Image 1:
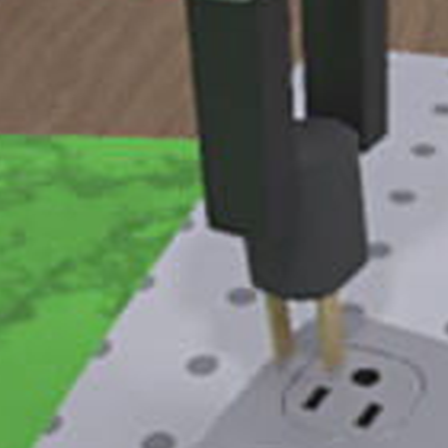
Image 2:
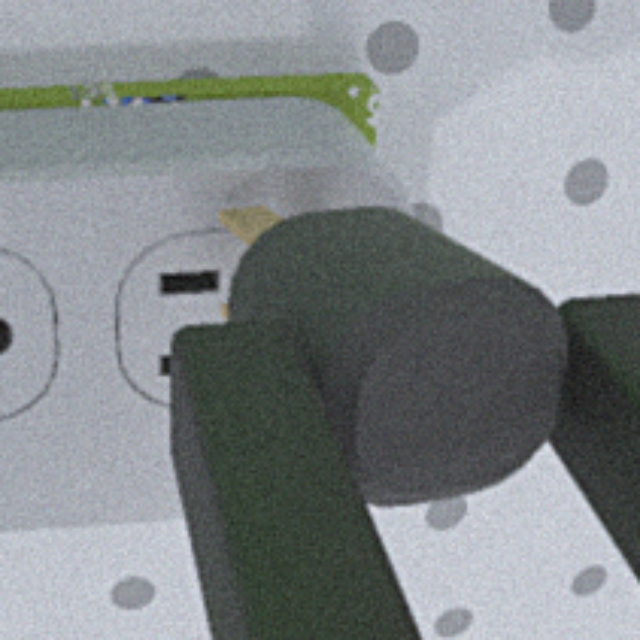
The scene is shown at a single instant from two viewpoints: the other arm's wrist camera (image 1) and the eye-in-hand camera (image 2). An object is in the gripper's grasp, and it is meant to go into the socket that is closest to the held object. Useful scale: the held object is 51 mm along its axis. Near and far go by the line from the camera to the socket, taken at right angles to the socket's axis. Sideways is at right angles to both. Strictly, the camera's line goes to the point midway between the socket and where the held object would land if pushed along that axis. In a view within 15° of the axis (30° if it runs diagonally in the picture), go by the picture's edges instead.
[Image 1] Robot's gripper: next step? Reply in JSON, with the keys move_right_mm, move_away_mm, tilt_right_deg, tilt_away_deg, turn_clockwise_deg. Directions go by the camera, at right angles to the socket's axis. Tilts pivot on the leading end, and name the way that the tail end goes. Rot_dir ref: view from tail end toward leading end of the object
{"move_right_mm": 6.8, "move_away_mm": -10.8, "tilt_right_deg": 4, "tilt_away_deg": -11, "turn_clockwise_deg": 0}
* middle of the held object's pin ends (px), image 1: (321, 351)
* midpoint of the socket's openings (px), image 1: (353, 392)
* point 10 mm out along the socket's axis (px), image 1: (352, 356)
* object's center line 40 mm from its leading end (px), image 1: (299, 183)
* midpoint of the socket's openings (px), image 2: (226, 321)
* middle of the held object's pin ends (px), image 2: (278, 255)
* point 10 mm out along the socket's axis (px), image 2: (239, 359)
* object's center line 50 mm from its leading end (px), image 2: (457, 402)
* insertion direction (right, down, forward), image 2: [-0.03, -0.45, 0.89]
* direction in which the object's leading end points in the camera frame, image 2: [-0.16, -0.29, 0.95]
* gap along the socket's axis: 3.0 mm
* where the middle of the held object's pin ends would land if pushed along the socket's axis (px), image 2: (273, 245)
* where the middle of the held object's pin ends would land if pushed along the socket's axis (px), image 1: (321, 362)
